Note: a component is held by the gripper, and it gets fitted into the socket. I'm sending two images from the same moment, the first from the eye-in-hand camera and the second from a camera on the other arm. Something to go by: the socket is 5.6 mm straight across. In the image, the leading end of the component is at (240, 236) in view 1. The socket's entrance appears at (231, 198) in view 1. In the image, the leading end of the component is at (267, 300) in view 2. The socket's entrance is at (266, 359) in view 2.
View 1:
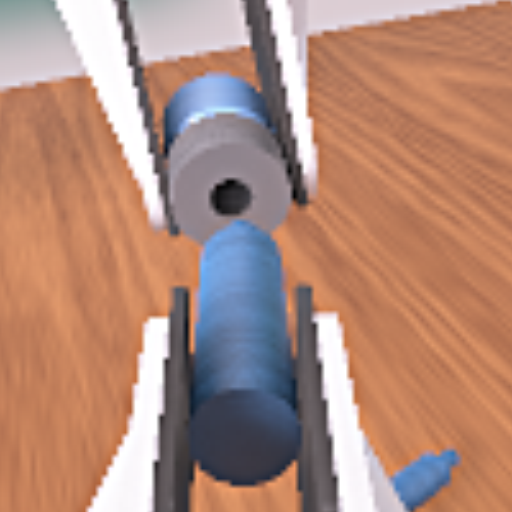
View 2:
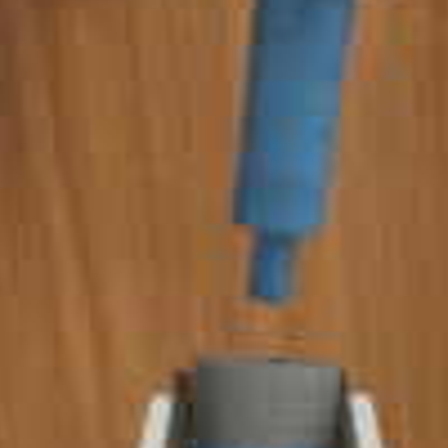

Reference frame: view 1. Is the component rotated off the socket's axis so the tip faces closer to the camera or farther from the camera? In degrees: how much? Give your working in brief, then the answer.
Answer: Tip at (240, 236)
50 mm back along its center line: (244, 437)
If it were straight, that would be at (293, 491)
The difference has a component of 57.9 px closer to the camera
At about 7.5 px/mm, that's 57.9 / 7.5 = 7.7 mm
Its rear end leans asin(7.7 / 50) = 9° that way, so its tip points farther from the camera
=> 9° farther
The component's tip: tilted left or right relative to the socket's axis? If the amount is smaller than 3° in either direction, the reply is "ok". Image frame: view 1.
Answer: right
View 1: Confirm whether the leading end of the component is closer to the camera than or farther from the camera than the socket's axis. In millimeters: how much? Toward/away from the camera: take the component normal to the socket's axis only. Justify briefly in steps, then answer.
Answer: View 1: tip at (240, 236), socket at (231, 198)
View 2: tip at (267, 300), socket at (266, 359)
Let g be the gap along the axis, d the offset away from view 1's camera, and s the offset to the right in view 1
s ≈ 0.2 mm
In view 1 it looks 5.2 mm out along the axis: 0.5 g + 0.87 d = 5.2
In view 2 it looks 6.8 mm out along the axis: 1.0 g + 0.06 d = 6.8
Solving: g = 6.7 mm, d = 2.1 mm
=> 2.1 mm farther
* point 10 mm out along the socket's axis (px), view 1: (238, 236)
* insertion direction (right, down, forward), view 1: [-0.11, -0.60, 0.79]
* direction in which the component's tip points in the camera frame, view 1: [-0.01, -0.49, 0.87]
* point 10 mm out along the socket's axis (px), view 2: (271, 271)
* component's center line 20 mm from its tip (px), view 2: (289, 121)
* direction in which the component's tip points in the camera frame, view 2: [-0.12, 0.96, 0.27]
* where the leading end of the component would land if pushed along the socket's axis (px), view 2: (264, 358)
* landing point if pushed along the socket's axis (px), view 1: (235, 211)
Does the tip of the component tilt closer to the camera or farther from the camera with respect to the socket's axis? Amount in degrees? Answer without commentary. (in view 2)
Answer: 9° farther
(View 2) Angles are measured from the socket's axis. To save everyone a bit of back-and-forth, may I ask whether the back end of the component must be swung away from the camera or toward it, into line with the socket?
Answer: Away
